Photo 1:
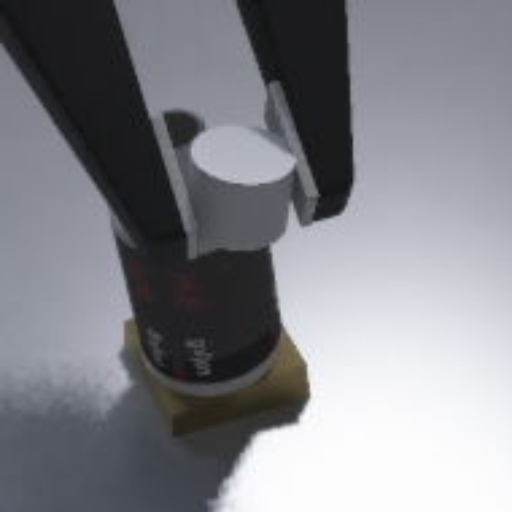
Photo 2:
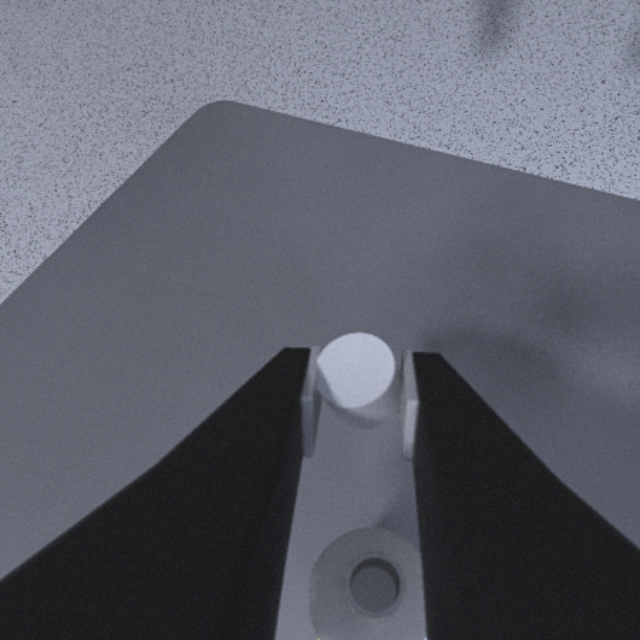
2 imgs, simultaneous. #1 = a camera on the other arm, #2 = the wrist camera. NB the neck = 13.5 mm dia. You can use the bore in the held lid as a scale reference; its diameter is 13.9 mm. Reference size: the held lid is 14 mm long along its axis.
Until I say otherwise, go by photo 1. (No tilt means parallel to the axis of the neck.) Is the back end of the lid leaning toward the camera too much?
No
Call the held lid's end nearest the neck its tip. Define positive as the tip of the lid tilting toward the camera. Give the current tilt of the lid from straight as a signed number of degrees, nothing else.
5.9
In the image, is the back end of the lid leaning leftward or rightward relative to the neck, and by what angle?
Rightward, 12.9°
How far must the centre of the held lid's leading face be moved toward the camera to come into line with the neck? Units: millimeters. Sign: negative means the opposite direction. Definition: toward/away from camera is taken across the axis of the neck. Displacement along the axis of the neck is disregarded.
-40.3
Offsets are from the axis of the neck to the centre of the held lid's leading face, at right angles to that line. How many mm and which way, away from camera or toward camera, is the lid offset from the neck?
40.3 mm toward the camera.
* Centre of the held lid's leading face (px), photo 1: [235, 220]
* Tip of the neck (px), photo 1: [171, 130]
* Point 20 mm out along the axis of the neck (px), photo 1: [155, 49]
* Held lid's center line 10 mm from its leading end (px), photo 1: [241, 173]
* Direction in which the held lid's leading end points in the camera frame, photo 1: [-0.12, 0.79, 0.60]
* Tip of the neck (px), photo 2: [375, 584]
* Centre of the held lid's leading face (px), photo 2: [367, 394]
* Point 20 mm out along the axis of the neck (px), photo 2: [379, 569]
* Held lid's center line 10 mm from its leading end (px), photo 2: [358, 376]
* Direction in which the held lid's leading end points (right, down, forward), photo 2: [0.22, 0.45, 0.87]
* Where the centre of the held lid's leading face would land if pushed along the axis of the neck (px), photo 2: [366, 412]
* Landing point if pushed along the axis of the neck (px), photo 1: [242, 261]
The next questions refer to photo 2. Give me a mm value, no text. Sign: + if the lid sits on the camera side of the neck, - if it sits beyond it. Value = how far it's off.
-40.7
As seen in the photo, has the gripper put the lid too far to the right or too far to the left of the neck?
It has put it too far to the left.
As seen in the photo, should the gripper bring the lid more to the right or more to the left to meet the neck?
It should bring it more to the right.
